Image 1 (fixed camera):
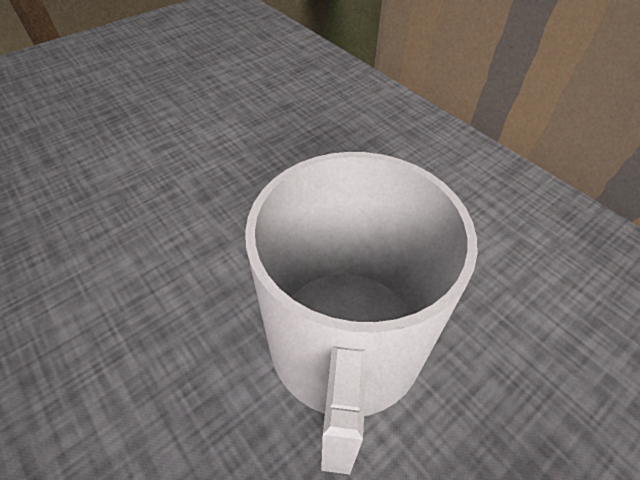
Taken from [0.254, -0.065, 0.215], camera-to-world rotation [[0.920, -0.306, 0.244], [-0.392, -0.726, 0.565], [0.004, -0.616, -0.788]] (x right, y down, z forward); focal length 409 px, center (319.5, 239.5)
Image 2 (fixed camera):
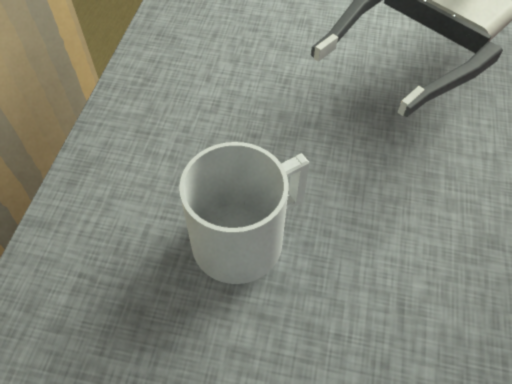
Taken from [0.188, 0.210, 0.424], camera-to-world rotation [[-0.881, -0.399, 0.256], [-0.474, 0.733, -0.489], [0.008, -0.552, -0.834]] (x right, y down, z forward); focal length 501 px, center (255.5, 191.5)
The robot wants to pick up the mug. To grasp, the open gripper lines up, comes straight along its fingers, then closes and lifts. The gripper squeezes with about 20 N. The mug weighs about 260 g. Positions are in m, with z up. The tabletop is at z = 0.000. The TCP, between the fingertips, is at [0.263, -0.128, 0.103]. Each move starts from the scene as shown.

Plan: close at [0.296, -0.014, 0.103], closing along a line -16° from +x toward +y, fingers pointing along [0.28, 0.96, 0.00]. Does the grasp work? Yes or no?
No

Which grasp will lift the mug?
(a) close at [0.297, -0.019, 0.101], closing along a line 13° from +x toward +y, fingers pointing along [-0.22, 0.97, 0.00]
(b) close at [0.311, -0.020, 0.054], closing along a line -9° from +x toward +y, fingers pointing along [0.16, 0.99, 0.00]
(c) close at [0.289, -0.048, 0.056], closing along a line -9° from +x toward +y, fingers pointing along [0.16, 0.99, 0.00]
(b)

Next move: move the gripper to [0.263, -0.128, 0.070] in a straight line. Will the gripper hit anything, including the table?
No

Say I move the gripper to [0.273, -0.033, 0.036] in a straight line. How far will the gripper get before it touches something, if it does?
All the way

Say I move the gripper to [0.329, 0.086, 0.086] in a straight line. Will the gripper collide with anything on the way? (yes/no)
yes
